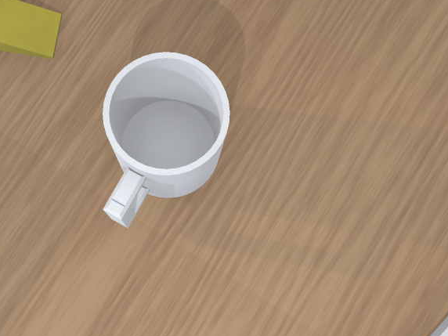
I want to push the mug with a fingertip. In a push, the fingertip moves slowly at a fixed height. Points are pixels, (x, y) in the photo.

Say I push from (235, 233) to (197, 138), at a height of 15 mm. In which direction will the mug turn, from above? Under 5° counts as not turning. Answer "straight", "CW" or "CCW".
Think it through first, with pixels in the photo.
In the photo, it goes mostly up.
The center of mass is at (162, 142). Projected to the push's height, it's at (163, 149).
The push's line passes right of the center of mass.
Pushing up, right of the center of mass, turns it counterclockwise.
Answer: CCW
